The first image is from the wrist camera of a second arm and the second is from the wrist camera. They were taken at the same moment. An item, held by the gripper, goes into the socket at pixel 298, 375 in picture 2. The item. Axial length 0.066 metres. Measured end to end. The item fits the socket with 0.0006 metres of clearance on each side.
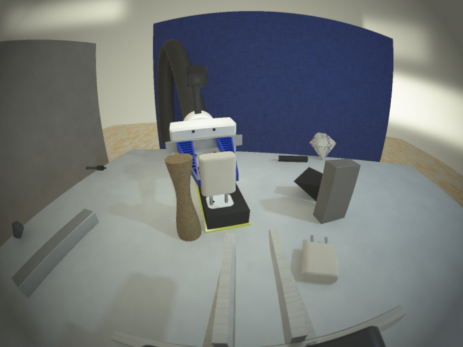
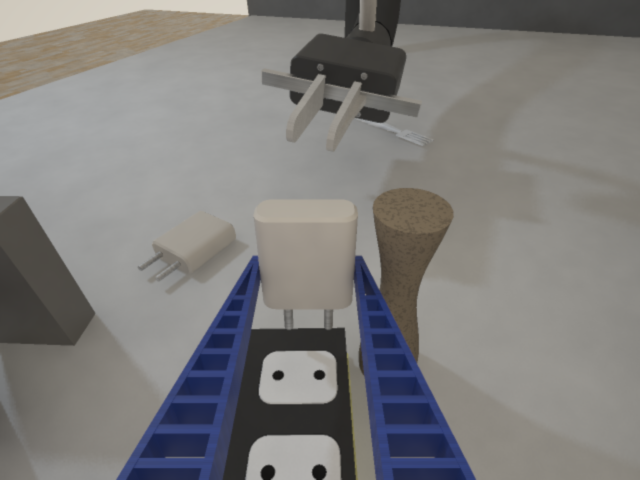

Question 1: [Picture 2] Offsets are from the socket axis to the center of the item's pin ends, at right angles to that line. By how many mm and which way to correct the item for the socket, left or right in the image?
6 mm left

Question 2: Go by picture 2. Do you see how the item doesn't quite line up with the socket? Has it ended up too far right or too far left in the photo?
It's ended up too far right.

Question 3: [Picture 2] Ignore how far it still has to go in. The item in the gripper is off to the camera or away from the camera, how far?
Away from the camera, 18 mm.

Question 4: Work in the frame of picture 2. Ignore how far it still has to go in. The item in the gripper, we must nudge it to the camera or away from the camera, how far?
To the camera, 18 mm.
